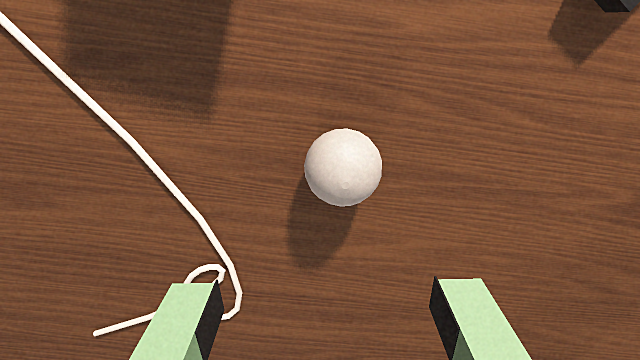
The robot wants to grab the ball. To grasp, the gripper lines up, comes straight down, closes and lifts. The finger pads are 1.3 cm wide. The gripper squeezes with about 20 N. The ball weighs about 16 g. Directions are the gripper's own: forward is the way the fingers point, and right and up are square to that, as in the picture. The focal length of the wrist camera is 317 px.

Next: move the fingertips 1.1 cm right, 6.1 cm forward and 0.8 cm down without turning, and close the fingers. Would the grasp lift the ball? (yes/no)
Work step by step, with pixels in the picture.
Open fingertips: (280, 212) and (412, 210)
Their height above the table: 2.5 cm
Way in: clear.
The fingers overlap it by 0.6 cm from their tips.
They meet a corner or a slope.
That's too steep for friction to hold.
Answer: no

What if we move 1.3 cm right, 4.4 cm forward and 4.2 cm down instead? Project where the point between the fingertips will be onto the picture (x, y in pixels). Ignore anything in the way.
(352, 287)

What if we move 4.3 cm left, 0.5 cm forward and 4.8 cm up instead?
(159, 147)
